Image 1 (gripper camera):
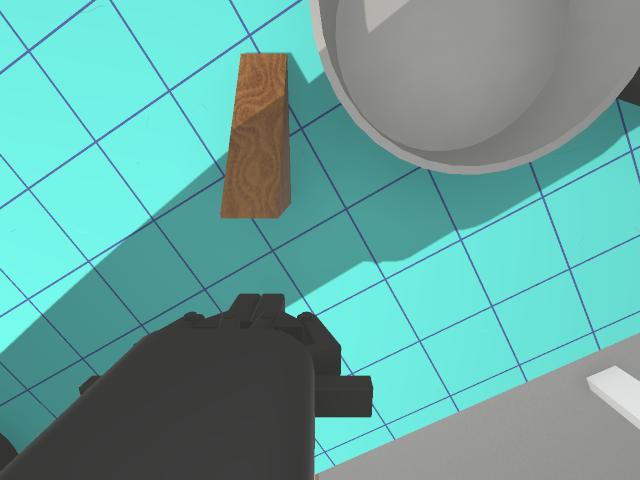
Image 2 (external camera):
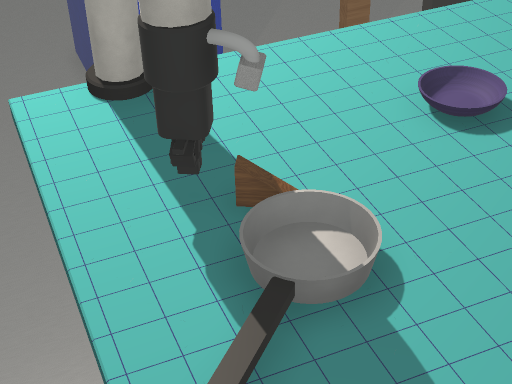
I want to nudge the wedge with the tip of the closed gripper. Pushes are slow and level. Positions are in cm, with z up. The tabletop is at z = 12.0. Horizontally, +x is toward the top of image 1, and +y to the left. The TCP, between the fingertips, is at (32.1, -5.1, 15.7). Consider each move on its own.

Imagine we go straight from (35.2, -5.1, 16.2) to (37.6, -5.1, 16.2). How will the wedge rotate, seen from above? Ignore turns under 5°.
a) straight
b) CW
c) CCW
a

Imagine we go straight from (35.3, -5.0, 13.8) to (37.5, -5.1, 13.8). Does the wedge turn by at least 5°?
No.
